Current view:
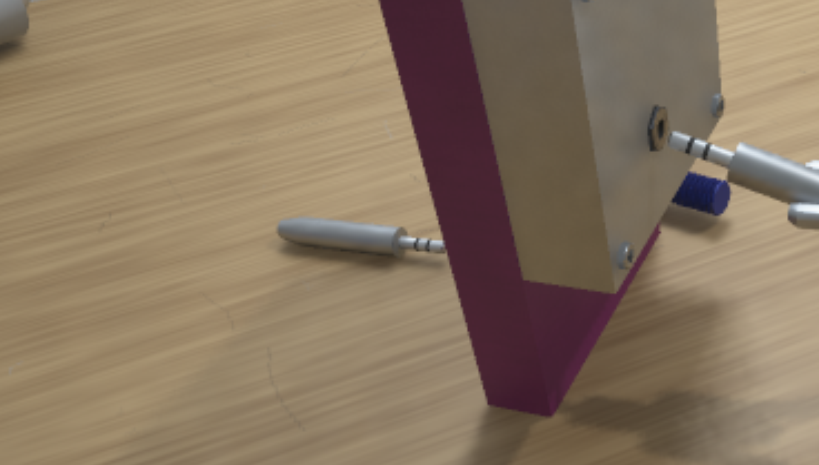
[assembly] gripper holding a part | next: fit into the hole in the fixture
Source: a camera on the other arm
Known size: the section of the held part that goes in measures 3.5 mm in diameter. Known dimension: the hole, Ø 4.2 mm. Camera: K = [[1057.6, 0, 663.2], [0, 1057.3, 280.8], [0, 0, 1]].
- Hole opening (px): x=660, y=129

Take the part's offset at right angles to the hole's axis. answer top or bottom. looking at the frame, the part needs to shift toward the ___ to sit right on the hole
top

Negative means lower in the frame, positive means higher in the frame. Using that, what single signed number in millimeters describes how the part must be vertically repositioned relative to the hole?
+2 mm
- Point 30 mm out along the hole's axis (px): x=805, y=143
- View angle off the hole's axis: 70 deg
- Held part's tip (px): x=669, y=138
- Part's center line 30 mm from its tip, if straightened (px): x=816, y=153

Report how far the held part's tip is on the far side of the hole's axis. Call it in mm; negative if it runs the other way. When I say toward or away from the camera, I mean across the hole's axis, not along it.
-1
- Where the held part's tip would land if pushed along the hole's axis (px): x=657, y=136
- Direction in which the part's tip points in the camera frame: [-0.92, -0.36, 0.16]

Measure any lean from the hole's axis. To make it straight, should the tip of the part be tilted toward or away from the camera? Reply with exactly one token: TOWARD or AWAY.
AWAY

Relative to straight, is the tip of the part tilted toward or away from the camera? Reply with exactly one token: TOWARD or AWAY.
TOWARD

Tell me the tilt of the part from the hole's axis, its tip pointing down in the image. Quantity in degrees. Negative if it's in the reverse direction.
-14

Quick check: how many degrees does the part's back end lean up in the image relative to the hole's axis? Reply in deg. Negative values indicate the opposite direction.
-14
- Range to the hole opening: 21.7 cm
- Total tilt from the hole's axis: 15 deg
